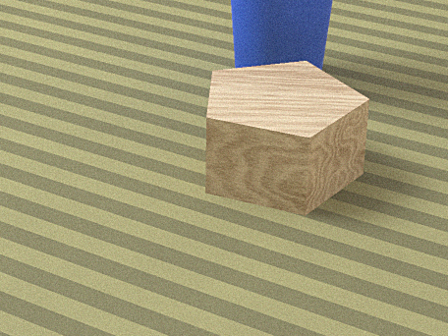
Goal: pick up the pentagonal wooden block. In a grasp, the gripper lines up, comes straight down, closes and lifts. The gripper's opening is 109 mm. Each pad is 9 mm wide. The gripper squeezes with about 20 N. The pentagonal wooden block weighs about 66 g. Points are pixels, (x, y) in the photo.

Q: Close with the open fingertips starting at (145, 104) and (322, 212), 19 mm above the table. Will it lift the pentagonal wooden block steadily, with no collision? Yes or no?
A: No
